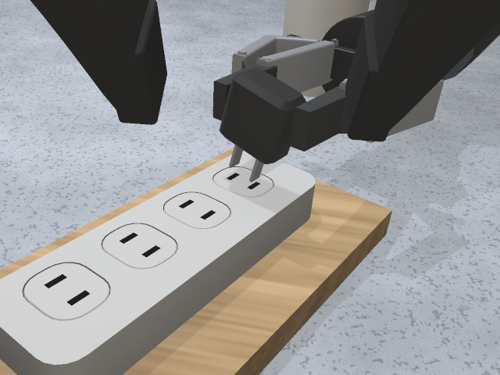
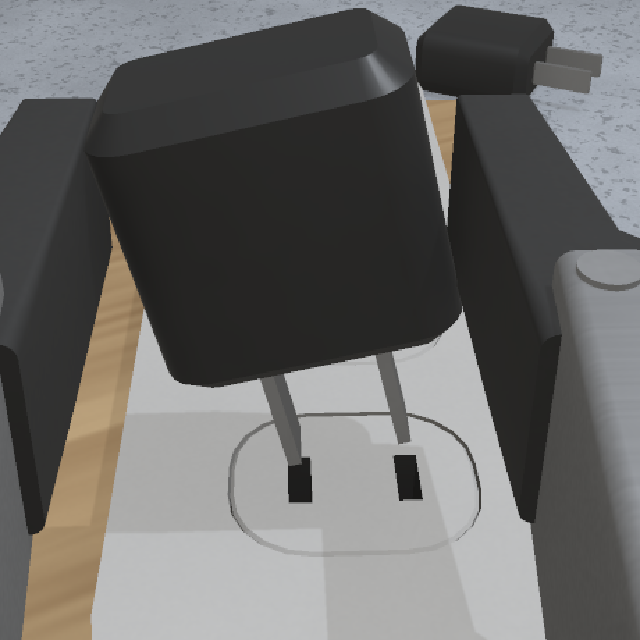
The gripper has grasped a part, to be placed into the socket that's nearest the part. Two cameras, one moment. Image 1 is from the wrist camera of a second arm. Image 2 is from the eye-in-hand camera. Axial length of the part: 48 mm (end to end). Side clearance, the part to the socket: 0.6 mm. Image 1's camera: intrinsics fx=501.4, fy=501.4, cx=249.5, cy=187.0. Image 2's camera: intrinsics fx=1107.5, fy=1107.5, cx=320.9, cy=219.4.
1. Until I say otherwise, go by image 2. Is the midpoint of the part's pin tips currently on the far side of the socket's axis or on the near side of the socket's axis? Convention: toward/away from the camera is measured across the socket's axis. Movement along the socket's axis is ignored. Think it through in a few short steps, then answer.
Image 2: bottom at (348, 437), socket at (353, 478)
Image 1: bottom at (243, 172), socket at (243, 181)
Let g be the gap along the axis, d the offset away from image 2's camera, and s the offset to the right in image 2
s ≈ -0.7 mm
In image 2 it looks 4.6 mm out along the axis: 0.73 g + 0.69 d = 4.6
In image 1 it looks 4.1 mm out along the axis: 0.86 g - 0.39 d + 0.33 s = 4.1
Solving: g = 5.4 mm, d = 0.9 mm
=> far side
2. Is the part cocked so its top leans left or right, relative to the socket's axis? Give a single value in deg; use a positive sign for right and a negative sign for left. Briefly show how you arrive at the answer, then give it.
Bottom at (348, 437)
30 mm back along its center line: (286, 221)
If it were straight, that would be at (354, 213)
The difference has a component of 67.7 px left
At about 9.79 px/mm, that's 67.7 / 9.79 = 6.9 mm
Its top leans asin(6.9 / 30) = 13° that way, so its bottom points right
=> -13
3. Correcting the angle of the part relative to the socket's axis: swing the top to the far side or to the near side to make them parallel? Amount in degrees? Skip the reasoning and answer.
far side, 1°
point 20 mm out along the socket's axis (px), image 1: (245, 143)
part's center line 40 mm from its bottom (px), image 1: (266, 100)
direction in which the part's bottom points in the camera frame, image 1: [-0.25, 0.75, 0.61]
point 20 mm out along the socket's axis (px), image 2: (357, 340)
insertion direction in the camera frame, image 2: [-0.01, 0.86, 0.51]
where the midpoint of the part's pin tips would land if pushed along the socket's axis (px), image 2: (347, 472)
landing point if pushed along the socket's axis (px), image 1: (243, 182)
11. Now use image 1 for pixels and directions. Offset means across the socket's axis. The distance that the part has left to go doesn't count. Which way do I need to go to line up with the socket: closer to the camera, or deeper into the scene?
Deeper into the scene.
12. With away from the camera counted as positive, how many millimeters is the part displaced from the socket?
-1.2 mm
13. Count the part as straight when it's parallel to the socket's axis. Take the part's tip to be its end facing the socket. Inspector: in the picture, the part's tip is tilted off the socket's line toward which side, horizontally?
Left
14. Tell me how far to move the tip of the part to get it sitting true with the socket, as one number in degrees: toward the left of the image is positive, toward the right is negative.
-11°
